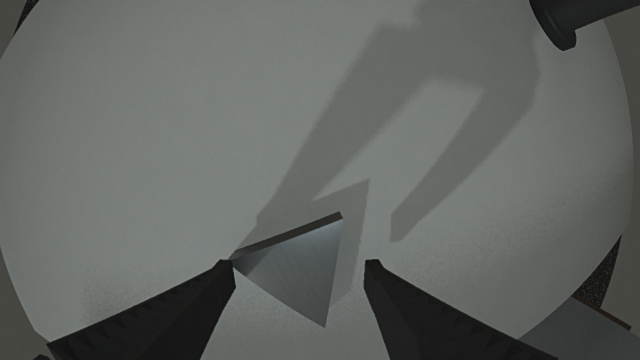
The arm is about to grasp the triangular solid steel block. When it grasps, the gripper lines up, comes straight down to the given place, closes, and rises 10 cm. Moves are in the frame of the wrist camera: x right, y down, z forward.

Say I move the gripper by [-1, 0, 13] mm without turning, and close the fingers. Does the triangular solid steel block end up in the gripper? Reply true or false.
false

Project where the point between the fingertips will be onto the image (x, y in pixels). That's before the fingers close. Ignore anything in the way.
[298, 268]
